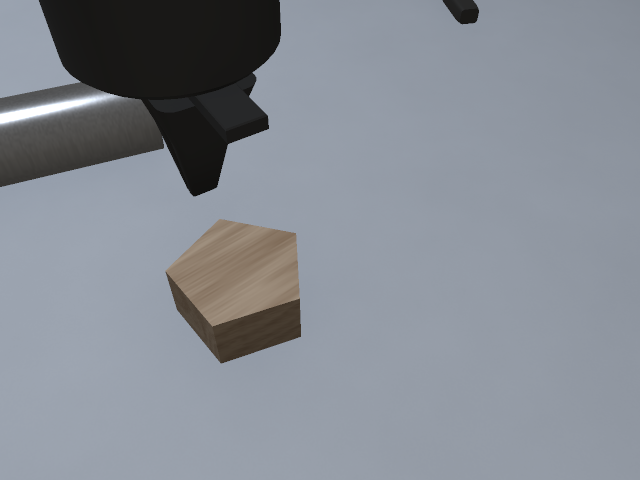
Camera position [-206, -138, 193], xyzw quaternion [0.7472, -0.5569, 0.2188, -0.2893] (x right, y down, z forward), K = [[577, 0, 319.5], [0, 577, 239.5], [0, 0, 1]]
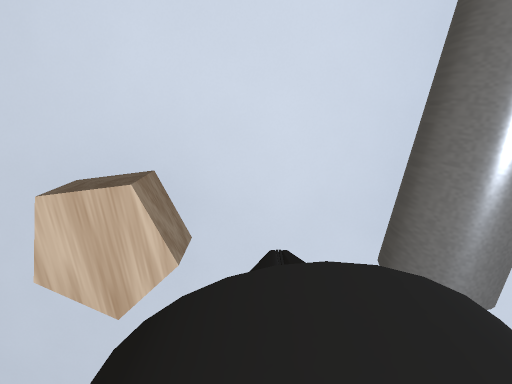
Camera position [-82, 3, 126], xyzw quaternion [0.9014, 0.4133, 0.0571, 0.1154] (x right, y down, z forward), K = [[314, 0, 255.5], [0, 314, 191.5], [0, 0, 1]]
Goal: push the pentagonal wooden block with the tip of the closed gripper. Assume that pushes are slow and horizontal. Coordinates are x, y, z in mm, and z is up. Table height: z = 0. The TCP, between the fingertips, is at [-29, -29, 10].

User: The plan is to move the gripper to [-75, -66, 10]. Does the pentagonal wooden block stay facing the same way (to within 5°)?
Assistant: Yes
